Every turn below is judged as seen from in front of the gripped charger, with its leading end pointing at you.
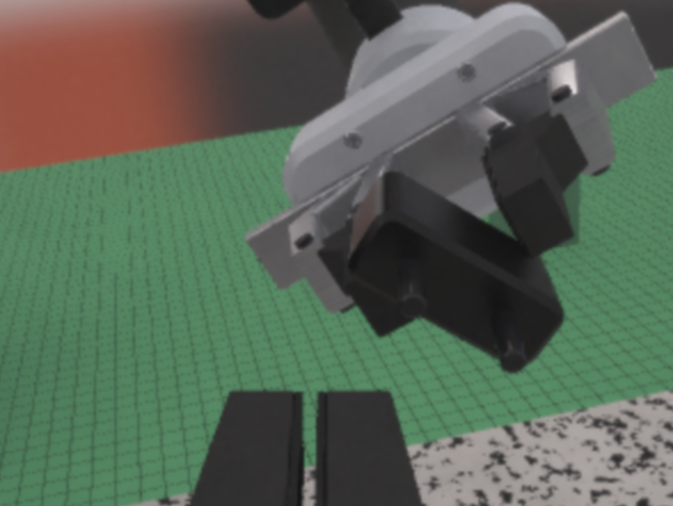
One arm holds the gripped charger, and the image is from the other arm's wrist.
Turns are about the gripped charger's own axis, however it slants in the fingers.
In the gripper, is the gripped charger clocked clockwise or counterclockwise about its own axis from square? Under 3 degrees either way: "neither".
counterclockwise

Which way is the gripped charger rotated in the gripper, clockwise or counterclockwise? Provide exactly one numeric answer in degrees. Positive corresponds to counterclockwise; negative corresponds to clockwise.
28
